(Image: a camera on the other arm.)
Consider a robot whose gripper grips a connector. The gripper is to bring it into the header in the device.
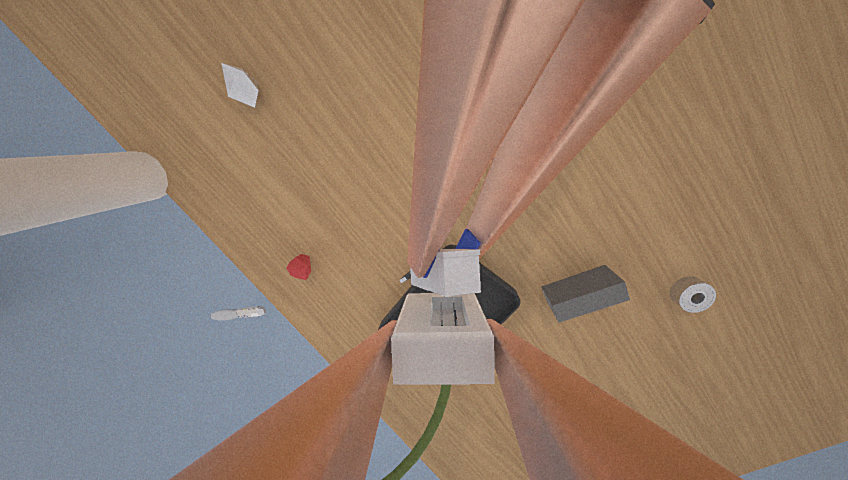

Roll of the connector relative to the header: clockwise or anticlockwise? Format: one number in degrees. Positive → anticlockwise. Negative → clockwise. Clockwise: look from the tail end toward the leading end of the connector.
+23

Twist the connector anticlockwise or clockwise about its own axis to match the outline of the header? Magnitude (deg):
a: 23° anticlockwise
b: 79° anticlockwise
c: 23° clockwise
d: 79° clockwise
c

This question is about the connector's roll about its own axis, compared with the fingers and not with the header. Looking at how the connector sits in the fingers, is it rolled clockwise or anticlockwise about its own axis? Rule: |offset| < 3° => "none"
Clockwise

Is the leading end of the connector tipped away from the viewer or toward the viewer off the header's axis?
Toward

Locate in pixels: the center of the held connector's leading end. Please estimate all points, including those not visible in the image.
(441, 288)

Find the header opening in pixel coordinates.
(448, 309)

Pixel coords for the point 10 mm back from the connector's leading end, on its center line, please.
(440, 264)

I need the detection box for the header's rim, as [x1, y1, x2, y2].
[430, 296, 470, 326]

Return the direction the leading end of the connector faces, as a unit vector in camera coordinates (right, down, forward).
[0.06, 1.00, 0.00]

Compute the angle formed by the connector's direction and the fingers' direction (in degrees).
43

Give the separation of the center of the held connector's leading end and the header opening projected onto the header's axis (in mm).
9.9

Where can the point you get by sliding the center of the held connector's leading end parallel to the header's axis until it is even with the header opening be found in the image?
(442, 311)

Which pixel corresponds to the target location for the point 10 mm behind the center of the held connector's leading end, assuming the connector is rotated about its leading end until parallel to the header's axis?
(441, 265)
